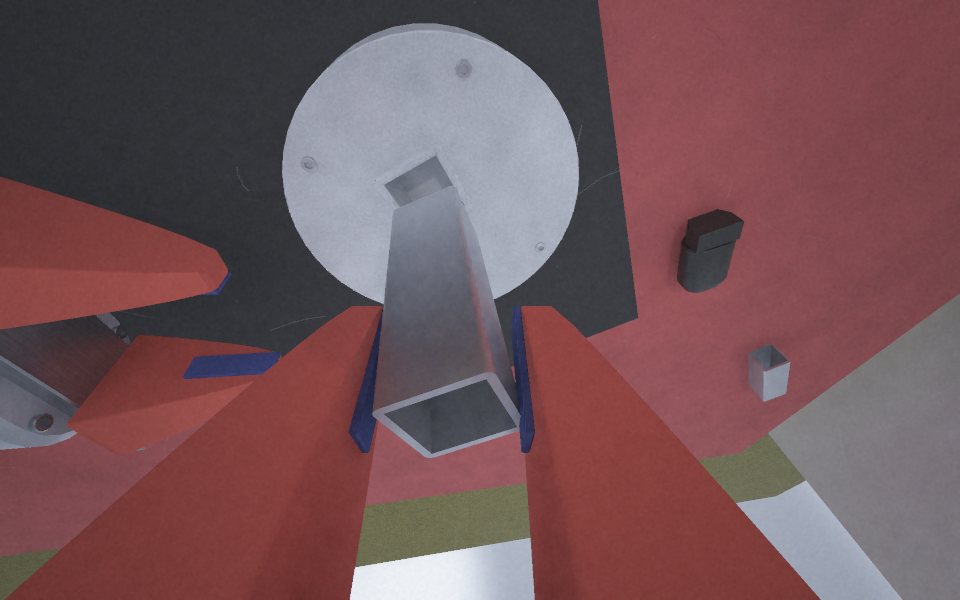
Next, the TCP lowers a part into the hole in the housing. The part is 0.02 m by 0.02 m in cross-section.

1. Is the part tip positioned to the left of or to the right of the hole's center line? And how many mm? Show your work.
Leading end at (437, 226), hole at (425, 196)
Gap along the axis ≈ 21.3 mm
Pushed straight in, it lands at (433, 194)
Its miss has a component of 7.7 px to the right
Scale that way ≈ 2.87 px/mm
Offset = 7.7 / 2.87 = 2.7 mm
Final answer: 2.7 mm right
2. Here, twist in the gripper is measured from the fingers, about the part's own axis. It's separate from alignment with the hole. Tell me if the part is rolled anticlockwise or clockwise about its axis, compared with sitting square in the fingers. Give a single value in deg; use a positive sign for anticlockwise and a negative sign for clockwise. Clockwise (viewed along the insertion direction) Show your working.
Across its leading end, its midline runs from (407, 238) to (467, 213)
Square in the fingers, that would run from (404, 228) to (469, 223)
So it's rolled about 20° anticlockwise
Final answer: 20
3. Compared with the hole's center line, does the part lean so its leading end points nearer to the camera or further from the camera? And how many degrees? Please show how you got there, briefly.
If it were straight, the part would be seen about 30° from end-on
It's seen about 29° from end-on
Its rear end leans 30 - 29 = 1° nearer to the camera, so its leading end points further from the camera
Final answer: 1 degree further
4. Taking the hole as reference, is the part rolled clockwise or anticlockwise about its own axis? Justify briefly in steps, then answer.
Across its leading end, its midline runs from (407, 238) to (467, 213)
Matched to the hole, that would run from (409, 240) to (466, 211)
So it's rolled about 5° clockwise
Final answer: Clockwise
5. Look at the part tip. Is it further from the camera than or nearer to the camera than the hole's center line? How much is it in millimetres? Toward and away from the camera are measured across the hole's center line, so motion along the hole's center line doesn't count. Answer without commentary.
0.5 mm nearer
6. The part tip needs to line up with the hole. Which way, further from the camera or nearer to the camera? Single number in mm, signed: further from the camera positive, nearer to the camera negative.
0.5
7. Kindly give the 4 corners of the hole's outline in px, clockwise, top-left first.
(383, 186), (436, 156), (464, 206), (417, 231)
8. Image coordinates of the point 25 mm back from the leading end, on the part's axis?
(442, 275)
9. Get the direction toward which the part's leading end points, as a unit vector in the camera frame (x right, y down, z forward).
[-0.14, -0.66, 0.74]
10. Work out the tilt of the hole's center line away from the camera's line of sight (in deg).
25
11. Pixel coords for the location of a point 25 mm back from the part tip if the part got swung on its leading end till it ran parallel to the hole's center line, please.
(443, 276)
